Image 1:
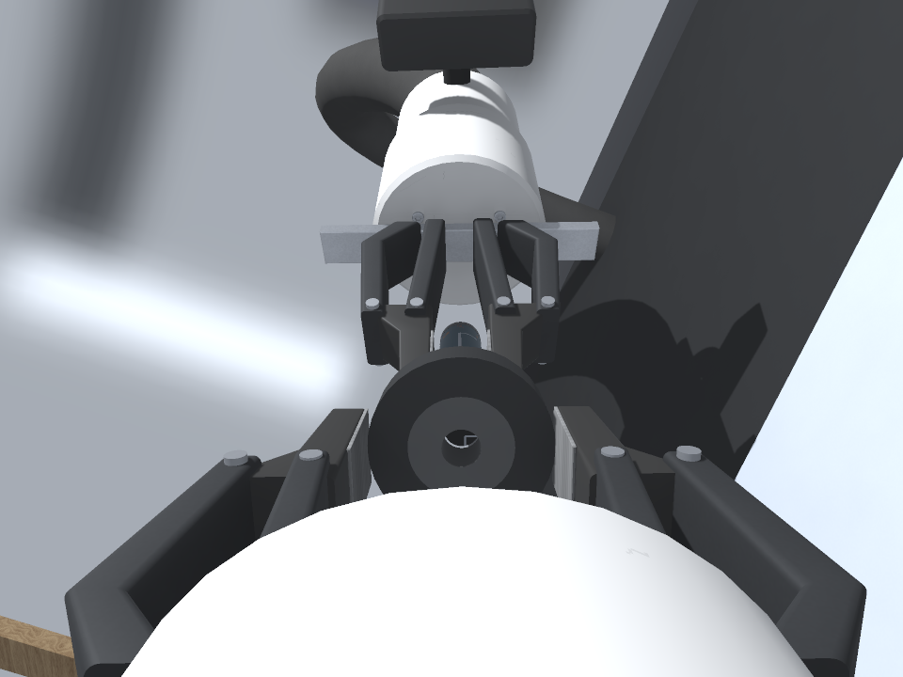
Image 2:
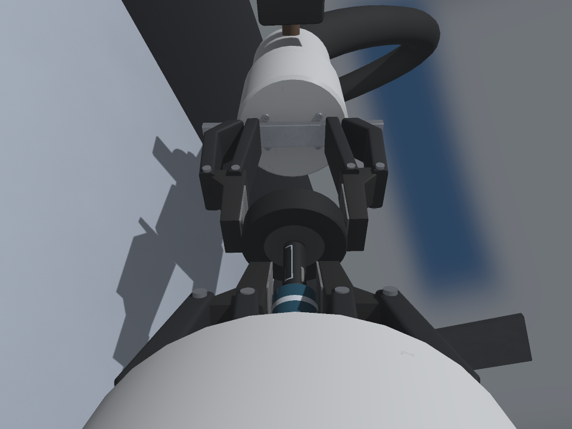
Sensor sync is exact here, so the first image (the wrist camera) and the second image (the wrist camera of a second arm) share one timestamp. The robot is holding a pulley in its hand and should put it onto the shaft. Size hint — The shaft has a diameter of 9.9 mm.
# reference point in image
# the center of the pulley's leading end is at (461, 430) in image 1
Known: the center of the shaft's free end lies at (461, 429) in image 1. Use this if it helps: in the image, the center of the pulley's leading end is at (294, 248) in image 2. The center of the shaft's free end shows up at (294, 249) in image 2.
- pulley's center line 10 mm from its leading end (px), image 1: (461, 444)
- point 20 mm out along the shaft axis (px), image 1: (462, 458)
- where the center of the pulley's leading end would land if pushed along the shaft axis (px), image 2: (294, 249)
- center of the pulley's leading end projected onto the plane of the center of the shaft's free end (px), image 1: (461, 429)
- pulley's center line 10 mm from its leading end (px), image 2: (294, 233)
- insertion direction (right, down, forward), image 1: [0.01, -0.22, 0.98]
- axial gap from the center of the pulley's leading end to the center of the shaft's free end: 1.0 mm
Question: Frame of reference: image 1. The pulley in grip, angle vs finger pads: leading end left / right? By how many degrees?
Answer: right, 0.4°
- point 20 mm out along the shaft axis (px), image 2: (293, 220)
